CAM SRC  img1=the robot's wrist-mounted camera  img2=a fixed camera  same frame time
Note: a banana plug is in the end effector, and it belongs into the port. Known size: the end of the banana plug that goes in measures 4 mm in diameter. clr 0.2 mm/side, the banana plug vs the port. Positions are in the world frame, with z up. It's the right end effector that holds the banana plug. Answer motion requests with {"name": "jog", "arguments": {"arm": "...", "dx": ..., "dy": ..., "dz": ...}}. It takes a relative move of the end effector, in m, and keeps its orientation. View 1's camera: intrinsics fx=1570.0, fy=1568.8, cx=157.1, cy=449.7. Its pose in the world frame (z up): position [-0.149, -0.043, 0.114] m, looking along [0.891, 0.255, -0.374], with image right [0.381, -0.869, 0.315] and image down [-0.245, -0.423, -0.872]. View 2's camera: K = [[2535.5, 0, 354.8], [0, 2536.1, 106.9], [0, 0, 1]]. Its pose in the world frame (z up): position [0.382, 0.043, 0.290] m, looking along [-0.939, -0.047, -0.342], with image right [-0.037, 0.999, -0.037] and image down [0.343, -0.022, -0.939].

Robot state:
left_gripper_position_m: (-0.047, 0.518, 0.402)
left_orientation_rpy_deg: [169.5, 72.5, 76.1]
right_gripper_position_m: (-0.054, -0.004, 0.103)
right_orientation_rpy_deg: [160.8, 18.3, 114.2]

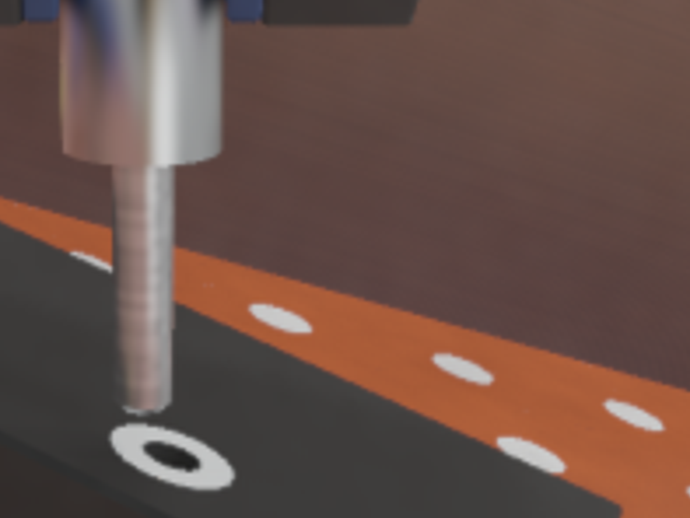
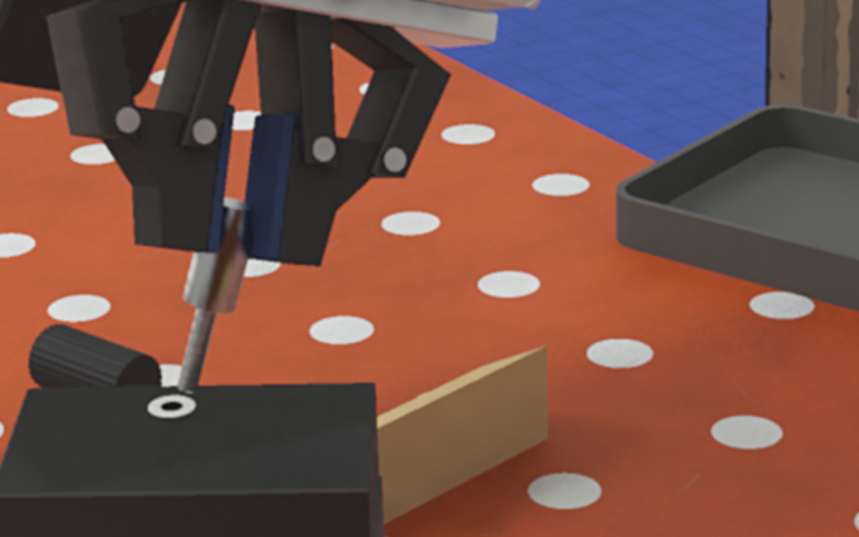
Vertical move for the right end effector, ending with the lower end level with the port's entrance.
{"name": "jog", "arguments": {"arm": "right", "dx": 0.000, "dy": 0.000, "dz": -0.003}}
